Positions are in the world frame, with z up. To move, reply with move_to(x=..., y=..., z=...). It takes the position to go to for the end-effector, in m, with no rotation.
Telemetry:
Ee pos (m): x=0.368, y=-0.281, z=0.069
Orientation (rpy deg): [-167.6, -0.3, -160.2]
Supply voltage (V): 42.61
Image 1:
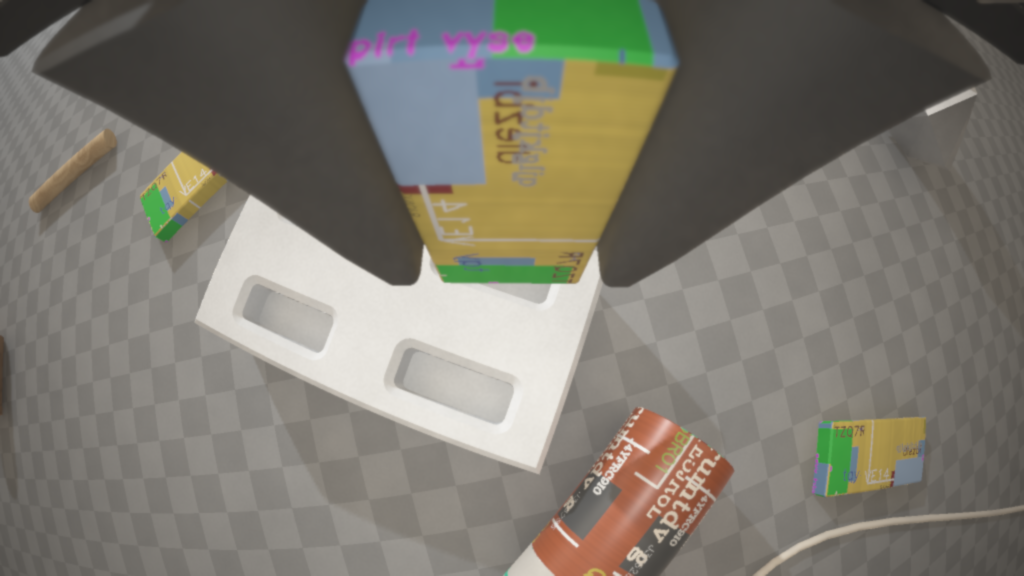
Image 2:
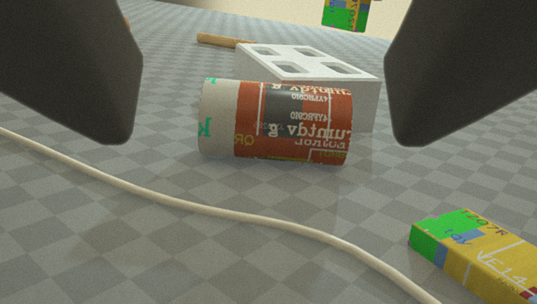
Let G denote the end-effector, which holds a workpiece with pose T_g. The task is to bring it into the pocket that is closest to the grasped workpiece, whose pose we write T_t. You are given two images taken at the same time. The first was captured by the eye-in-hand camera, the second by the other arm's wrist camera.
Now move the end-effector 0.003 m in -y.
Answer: move_to(x=0.368, y=-0.284, z=0.069)
